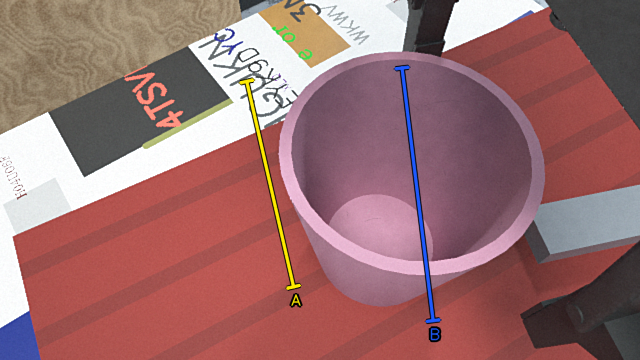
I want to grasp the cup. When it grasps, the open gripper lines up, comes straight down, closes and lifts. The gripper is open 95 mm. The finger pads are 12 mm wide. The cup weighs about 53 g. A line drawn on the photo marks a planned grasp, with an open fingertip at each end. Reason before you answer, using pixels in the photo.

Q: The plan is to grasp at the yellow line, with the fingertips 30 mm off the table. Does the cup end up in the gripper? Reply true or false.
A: Open fingertips: (246, 81) and (293, 286)
Way in: a finger hits the cup at (321, 235).
Answer: false
